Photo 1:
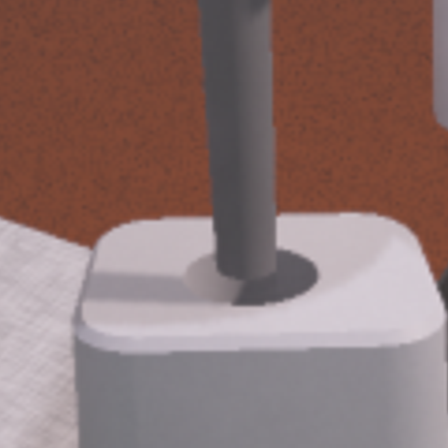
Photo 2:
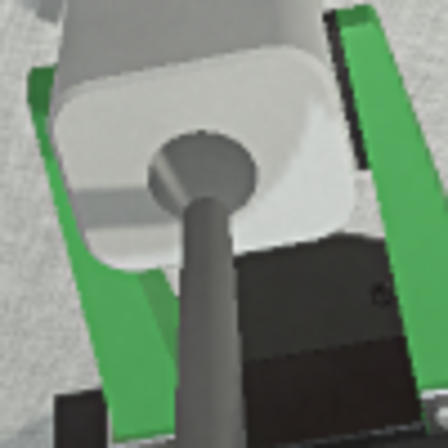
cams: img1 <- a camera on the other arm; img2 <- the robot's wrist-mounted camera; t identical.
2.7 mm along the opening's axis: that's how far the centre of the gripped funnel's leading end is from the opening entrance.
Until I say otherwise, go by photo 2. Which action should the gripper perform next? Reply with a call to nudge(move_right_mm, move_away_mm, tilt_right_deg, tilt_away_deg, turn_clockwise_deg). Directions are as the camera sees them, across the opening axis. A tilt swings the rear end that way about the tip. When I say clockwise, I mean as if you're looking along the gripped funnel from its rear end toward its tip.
nudge(-0.4, -4.2, 0, 0, 0)
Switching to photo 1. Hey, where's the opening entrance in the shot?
(251,274)
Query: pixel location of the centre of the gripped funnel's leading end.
(246,266)
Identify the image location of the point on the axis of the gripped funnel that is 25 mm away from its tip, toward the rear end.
(235,24)
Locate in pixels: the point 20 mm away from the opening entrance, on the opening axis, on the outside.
(242,88)
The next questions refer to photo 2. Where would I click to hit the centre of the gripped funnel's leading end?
(206,216)
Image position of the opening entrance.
(202,177)
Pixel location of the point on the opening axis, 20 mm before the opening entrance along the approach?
(203,284)
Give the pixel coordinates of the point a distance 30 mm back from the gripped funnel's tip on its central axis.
(209,395)
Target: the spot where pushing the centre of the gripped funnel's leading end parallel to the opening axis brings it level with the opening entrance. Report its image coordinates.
(206,203)
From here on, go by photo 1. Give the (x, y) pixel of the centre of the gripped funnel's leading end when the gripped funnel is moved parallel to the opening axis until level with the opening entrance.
(247,292)
